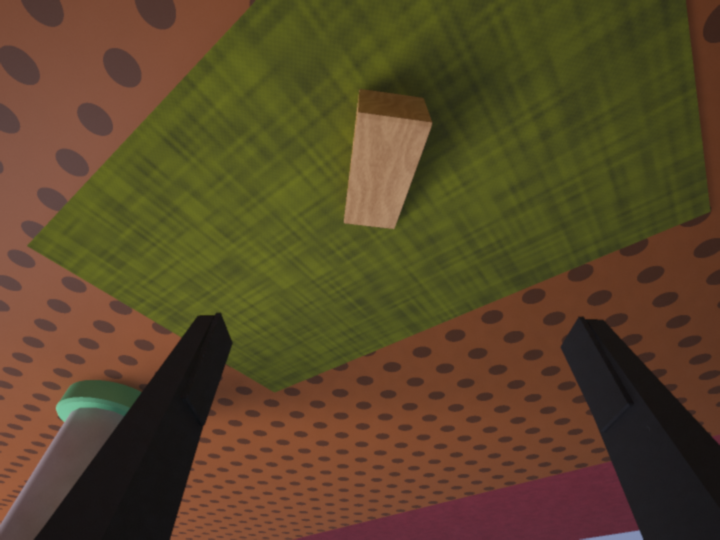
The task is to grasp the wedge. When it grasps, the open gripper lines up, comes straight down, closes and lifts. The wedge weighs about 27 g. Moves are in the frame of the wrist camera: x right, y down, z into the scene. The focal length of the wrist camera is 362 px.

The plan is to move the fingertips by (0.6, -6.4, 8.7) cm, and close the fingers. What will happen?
It's held firmly, and lifts cleanly.

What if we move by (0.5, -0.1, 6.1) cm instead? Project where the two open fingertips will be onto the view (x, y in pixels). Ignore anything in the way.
(283, 306) and (506, 308)

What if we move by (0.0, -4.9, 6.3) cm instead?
(274, 209) and (494, 210)

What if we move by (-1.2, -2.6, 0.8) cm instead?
(200, 247) and (518, 249)

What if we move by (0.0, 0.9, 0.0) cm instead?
(227, 354) and (568, 358)

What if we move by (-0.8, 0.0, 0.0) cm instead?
(202, 327) and (542, 331)

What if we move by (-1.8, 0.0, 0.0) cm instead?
(171, 327) and (511, 331)

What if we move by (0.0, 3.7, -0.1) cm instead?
(226, 444) and (569, 449)

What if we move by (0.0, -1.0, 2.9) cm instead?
(254, 291) and (526, 294)
